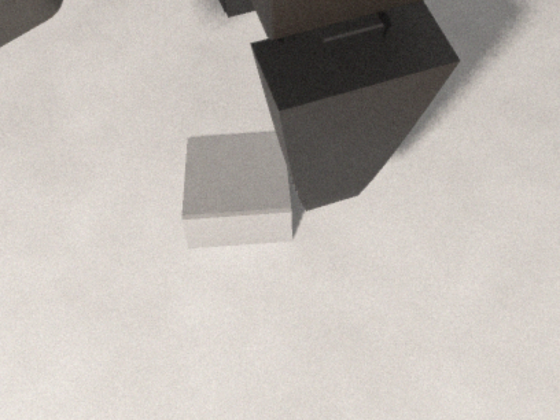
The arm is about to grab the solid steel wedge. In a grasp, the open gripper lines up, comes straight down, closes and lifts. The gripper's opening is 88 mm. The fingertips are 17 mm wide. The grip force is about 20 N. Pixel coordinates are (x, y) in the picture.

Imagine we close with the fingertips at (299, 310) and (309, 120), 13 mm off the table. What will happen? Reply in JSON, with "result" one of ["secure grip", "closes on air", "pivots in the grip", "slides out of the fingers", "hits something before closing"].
{"result": "slides out of the fingers"}
